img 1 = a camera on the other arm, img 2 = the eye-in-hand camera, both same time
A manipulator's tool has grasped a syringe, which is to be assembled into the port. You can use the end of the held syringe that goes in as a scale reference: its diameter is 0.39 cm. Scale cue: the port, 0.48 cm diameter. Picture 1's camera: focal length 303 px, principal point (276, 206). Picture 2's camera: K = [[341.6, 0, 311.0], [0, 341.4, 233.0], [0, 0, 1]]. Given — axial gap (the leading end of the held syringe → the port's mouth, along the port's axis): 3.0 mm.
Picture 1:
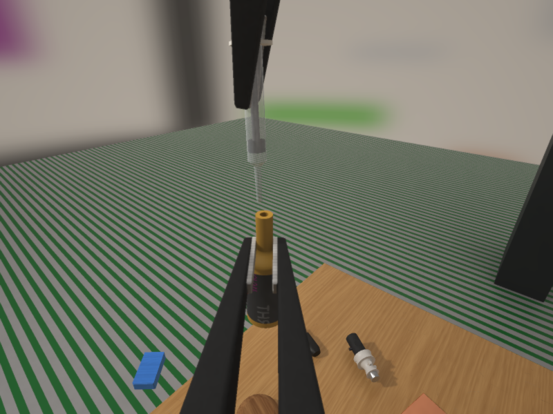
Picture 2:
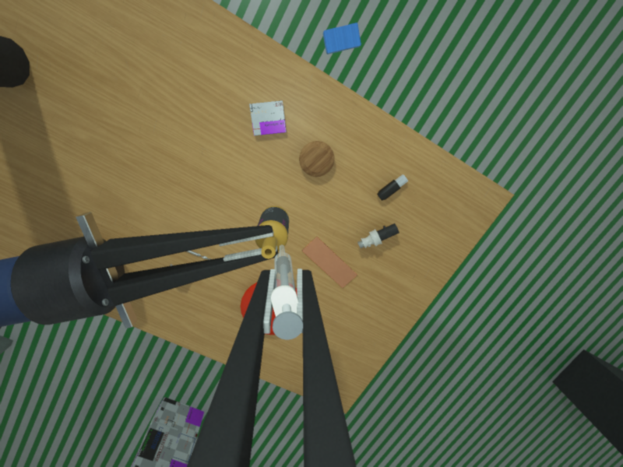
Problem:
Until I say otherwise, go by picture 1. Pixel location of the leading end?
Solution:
(259, 201)

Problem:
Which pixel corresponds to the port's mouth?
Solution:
(264, 214)

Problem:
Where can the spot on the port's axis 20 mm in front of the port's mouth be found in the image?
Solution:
(263, 180)

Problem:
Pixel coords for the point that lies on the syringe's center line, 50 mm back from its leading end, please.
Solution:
(254, 108)

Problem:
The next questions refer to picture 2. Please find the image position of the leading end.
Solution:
(281, 247)

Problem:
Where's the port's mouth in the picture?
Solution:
(268, 252)

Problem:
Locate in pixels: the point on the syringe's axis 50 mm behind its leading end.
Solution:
(284, 279)

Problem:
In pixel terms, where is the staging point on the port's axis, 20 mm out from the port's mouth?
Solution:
(265, 264)

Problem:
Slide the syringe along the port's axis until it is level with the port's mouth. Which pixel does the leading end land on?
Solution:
(282, 245)

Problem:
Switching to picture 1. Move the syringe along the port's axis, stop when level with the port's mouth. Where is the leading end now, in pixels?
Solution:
(259, 205)

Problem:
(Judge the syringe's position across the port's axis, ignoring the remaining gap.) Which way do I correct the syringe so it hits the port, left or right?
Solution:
right

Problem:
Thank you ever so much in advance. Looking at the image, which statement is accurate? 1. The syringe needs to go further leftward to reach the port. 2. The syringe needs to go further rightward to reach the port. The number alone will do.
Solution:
2

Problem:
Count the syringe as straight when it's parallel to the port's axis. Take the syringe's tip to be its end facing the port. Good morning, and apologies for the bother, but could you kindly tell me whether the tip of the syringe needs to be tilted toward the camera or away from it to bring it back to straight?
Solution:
Away

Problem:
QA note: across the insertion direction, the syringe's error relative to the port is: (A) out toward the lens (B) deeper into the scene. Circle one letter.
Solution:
B

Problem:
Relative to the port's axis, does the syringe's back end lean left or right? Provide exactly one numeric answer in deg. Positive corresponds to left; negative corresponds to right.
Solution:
+1

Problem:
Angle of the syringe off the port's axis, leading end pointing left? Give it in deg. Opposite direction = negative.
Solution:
-1

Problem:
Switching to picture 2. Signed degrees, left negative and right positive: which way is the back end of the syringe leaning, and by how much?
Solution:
+3°

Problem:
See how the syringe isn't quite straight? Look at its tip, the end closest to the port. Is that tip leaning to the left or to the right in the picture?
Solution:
Left

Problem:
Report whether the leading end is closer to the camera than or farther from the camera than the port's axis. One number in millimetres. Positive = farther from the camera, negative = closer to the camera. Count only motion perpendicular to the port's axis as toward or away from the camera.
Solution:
-6.4

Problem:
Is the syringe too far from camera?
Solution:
No
